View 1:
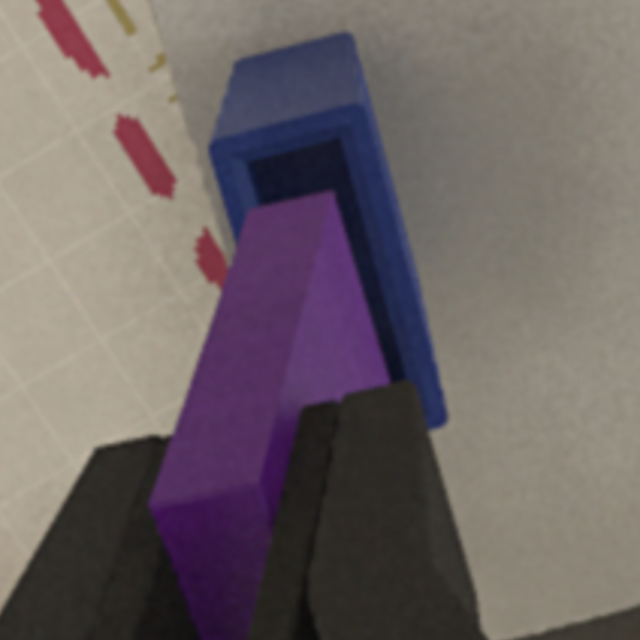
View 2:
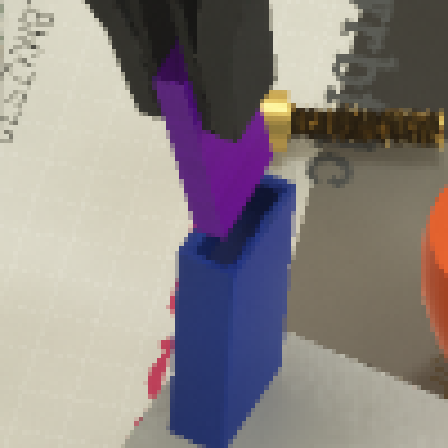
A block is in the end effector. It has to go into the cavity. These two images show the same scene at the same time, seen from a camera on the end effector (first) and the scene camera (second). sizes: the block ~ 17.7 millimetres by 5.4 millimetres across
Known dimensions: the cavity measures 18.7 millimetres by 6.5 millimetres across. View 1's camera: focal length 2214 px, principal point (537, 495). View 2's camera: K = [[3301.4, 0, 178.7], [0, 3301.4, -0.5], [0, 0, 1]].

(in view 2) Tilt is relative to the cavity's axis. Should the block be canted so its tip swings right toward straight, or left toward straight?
Left

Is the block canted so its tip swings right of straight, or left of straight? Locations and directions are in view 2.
Right

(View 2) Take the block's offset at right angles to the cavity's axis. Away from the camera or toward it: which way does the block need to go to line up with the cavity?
away

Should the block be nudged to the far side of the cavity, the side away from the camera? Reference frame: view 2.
Yes

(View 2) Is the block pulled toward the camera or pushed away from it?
pulled

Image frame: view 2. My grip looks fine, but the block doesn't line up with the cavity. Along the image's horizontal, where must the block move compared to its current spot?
To the right of it.

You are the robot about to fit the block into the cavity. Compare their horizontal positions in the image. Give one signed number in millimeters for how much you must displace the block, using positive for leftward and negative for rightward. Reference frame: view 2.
-0.8 mm

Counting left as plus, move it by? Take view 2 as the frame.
-0.8 mm

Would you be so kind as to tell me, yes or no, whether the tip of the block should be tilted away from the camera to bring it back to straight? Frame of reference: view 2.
No

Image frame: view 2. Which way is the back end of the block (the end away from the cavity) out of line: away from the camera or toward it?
Toward it

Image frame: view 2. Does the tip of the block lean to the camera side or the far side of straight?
It leans to the far side, by 5°.
